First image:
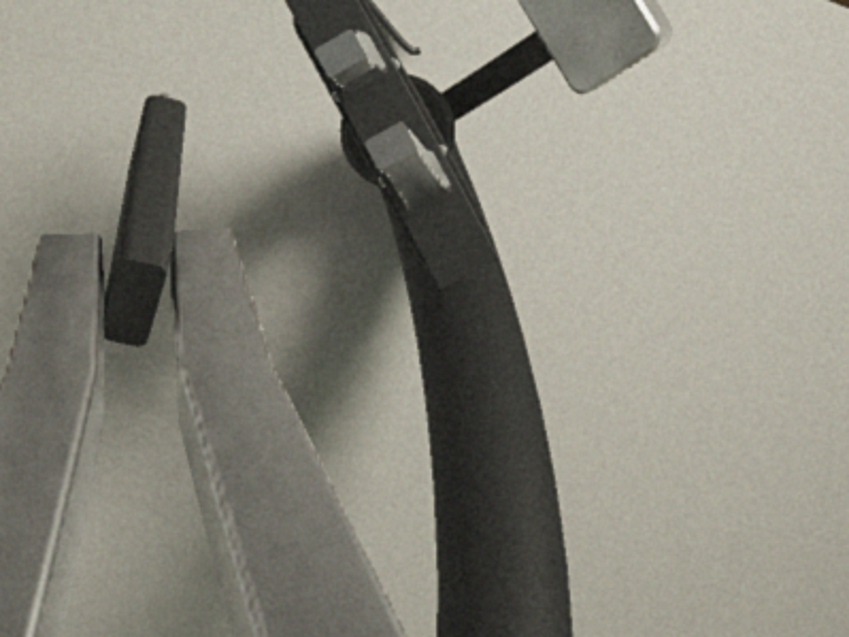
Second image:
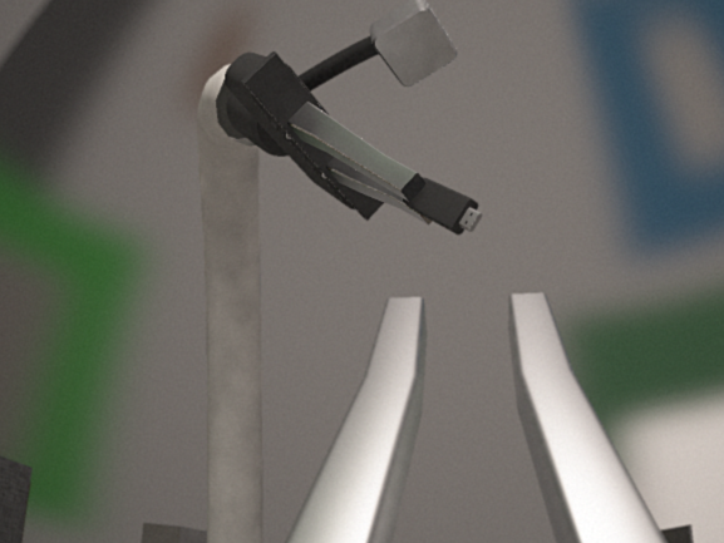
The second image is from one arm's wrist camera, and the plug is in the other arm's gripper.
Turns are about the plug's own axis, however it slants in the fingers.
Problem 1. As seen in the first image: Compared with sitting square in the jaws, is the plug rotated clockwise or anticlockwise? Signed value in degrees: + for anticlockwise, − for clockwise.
-13

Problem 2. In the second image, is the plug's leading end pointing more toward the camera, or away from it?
Toward
